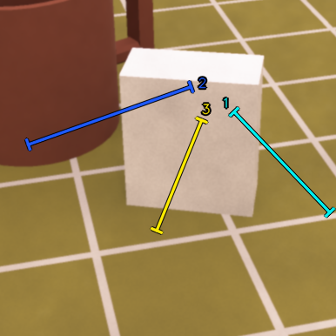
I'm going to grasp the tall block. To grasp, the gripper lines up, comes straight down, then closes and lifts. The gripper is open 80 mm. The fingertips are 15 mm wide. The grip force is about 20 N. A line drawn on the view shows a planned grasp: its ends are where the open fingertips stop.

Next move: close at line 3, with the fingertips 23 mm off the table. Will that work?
Yes.
